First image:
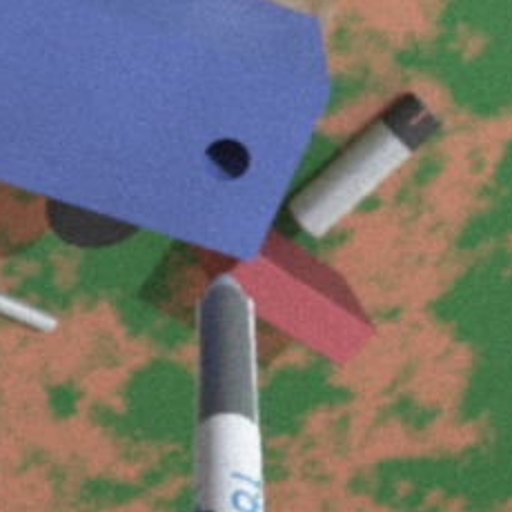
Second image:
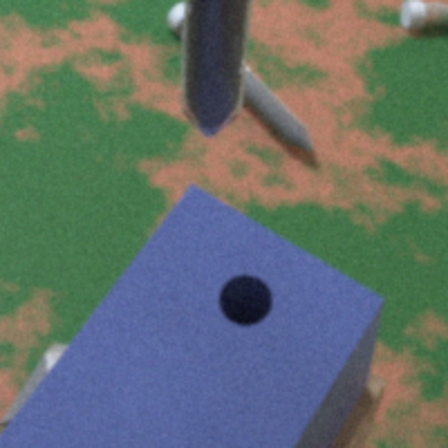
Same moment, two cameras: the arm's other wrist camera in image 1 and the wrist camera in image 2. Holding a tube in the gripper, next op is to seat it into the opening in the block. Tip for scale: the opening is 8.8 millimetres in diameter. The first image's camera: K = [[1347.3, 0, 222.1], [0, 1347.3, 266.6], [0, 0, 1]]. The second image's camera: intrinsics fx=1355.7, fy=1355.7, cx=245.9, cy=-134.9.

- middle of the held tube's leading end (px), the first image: [224, 279]
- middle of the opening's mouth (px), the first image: [226, 159]
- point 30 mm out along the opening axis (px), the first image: [226, 242]
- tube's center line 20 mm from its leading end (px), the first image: [225, 362]
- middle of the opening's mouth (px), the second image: [245, 300]
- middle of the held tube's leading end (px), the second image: [209, 130]
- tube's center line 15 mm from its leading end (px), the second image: [213, 68]
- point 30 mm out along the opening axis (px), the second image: [248, 209]
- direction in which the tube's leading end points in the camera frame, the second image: [-0.06, 0.68, 0.73]
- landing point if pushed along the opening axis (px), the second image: [211, 295]
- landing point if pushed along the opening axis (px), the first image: [223, 132]

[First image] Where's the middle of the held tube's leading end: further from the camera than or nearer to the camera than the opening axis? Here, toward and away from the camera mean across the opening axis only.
nearer

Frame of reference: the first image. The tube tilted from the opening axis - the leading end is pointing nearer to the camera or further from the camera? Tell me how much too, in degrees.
3 degrees nearer

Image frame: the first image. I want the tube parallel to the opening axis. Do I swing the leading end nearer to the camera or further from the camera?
further

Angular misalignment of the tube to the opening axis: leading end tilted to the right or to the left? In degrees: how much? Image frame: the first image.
0 degrees

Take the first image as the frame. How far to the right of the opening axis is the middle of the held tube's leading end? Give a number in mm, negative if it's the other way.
-0.4

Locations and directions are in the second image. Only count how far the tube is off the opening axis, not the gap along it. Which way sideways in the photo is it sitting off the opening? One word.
left

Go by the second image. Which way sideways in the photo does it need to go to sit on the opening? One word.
right
